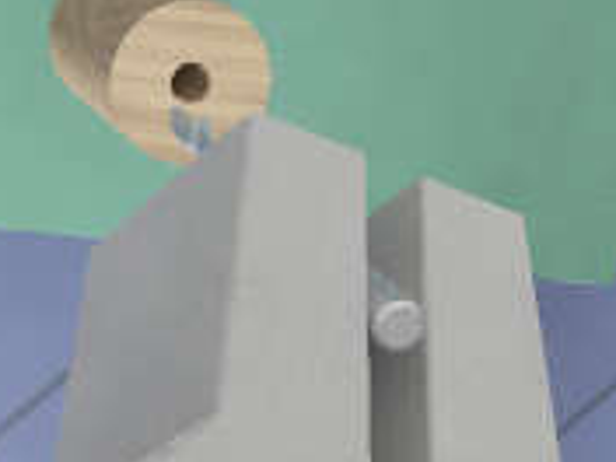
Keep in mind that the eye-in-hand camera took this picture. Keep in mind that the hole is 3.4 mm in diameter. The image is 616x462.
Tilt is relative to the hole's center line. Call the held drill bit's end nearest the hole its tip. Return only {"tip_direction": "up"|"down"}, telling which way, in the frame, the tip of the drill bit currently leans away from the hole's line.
{"tip_direction": "up"}
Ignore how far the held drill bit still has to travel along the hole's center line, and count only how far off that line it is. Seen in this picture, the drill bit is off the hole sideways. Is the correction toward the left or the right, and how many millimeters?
Toward the right, 3.3 mm
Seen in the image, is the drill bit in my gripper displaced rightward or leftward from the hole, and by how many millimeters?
Leftward, 3.3 mm
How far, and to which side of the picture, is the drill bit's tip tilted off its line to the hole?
2° to the right
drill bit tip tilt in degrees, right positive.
2
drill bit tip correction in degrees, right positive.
-2
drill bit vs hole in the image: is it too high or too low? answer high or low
low
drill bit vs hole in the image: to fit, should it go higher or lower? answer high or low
high
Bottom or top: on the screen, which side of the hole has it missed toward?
bottom
